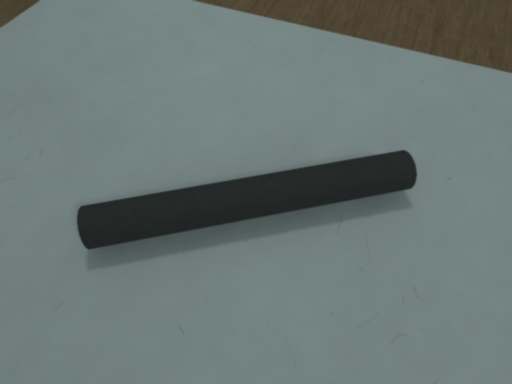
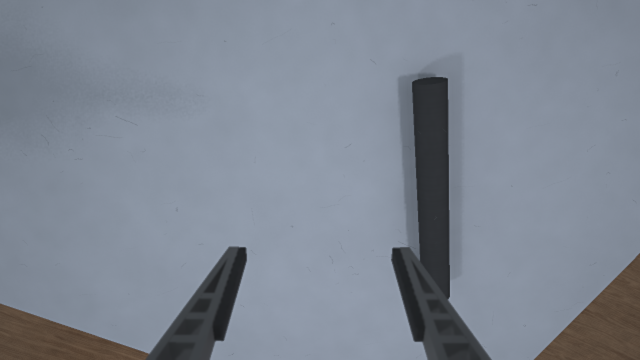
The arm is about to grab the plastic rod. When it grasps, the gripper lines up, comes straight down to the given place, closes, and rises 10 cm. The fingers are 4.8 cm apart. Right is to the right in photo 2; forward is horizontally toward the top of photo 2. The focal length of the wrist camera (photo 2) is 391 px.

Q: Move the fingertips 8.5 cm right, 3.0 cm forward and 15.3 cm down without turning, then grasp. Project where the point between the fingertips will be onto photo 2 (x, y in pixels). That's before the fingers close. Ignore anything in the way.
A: (448, 79)

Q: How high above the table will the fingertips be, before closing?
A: 1.6 cm

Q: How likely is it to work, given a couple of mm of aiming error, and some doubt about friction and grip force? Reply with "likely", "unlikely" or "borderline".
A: unlikely

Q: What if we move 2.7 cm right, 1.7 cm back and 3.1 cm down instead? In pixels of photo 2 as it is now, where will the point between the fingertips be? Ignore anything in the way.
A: (382, 245)

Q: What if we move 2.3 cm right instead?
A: (389, 254)

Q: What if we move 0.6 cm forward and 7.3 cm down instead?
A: (319, 158)

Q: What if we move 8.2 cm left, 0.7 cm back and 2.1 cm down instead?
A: (108, 236)

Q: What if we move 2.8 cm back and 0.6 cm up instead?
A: (319, 331)

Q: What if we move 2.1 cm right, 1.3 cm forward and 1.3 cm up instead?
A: (391, 240)
